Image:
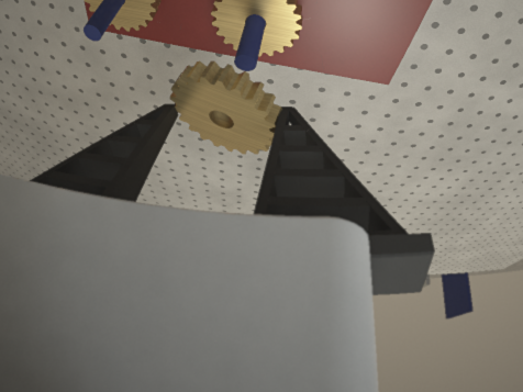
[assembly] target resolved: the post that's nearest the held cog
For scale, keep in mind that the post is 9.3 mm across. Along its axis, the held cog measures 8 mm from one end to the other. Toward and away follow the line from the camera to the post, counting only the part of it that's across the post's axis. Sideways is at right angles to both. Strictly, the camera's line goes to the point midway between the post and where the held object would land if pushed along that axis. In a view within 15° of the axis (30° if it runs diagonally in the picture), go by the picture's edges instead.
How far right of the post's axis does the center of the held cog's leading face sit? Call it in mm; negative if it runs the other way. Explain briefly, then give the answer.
Leading end at (229, 103), post at (245, 63)
Gap along the axis ≈ 20.8 mm
Pushed straight on, it lands at (239, 63)
Its miss has a component of 5.4 px left
Scale that way ≈ 2.46 px/mm
Offset = 5.4 / 2.46 = 2.2 mm
So: -2.2
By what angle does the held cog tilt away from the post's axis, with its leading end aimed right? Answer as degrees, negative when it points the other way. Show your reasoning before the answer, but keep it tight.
Leading end at (229, 103)
10 mm back along its center line: (218, 124)
If it were straight, that would be at (224, 125)
The difference has a component of 5.8 px left
At about 2.83 px/mm, that's 5.8 / 2.83 = 2.0 mm
Its back end leans asin(2.0 / 10) = 12° that way, so its leading end points right
So: 12
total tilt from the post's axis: 12 degrees
